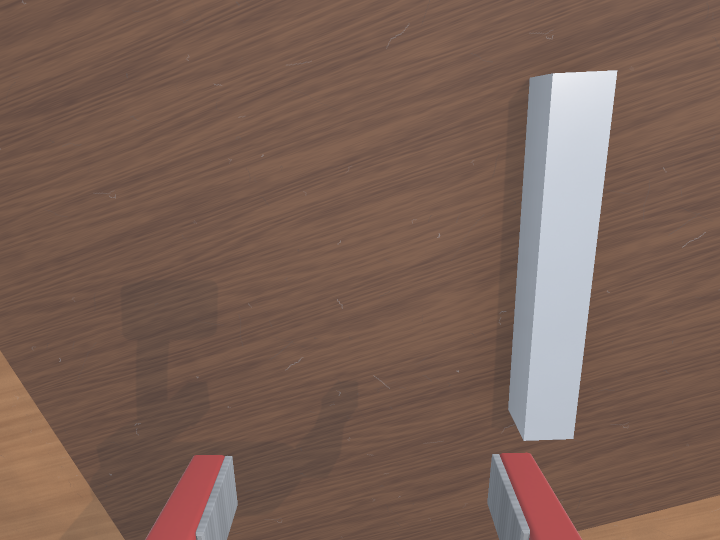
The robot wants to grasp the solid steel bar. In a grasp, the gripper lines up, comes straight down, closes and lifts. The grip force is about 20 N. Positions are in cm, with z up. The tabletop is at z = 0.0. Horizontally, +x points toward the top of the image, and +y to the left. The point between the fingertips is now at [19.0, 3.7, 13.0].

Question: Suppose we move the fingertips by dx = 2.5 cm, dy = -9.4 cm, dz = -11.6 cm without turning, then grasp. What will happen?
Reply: It's held firmly, and lifts cleanly.

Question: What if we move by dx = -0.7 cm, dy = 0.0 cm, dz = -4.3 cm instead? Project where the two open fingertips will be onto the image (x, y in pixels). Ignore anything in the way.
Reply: [267, 405] and [456, 404]

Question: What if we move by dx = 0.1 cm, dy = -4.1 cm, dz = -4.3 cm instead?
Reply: [381, 388] and [574, 386]
